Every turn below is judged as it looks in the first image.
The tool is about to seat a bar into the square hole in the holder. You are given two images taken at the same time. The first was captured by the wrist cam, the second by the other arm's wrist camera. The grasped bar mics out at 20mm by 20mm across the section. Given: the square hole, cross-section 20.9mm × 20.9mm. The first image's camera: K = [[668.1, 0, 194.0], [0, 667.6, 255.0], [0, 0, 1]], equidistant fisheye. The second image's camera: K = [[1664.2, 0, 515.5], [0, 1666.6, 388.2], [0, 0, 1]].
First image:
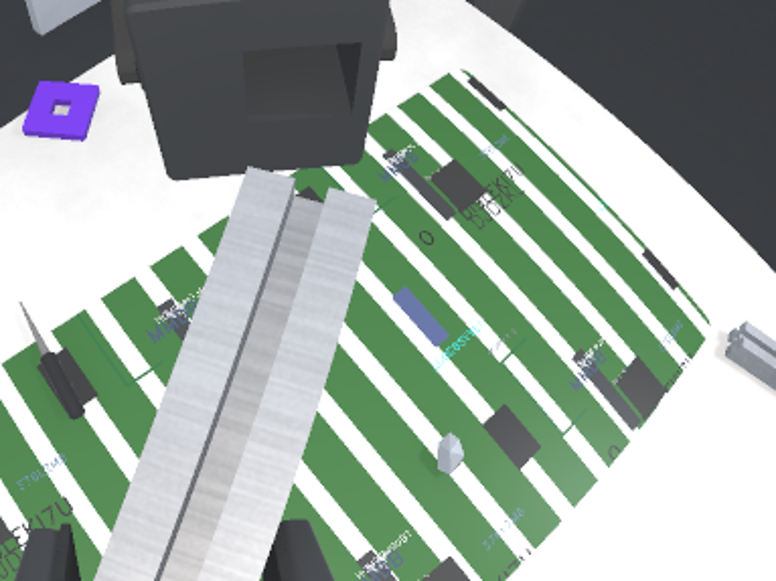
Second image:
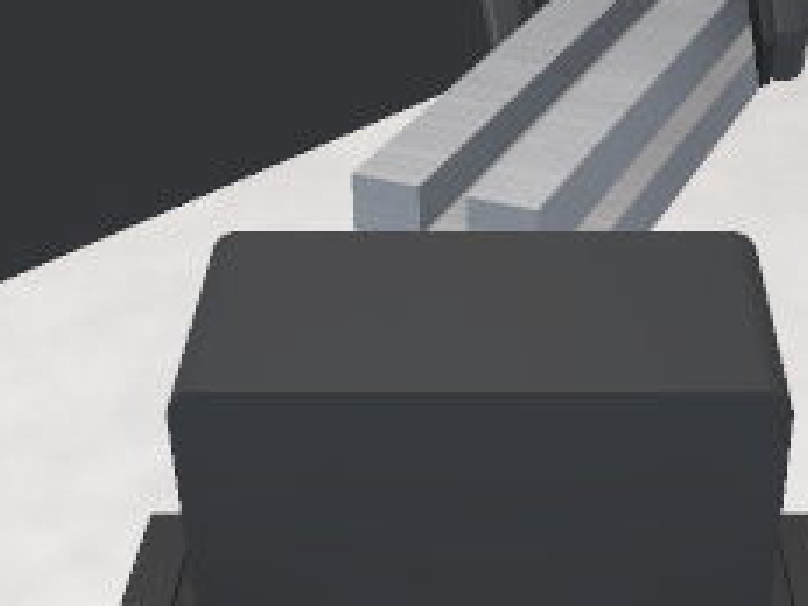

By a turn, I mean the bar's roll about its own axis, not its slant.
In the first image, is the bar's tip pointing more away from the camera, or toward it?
away
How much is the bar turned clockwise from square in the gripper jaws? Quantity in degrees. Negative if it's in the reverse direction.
-10
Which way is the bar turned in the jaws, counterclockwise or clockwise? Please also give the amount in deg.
counterclockwise, 10°
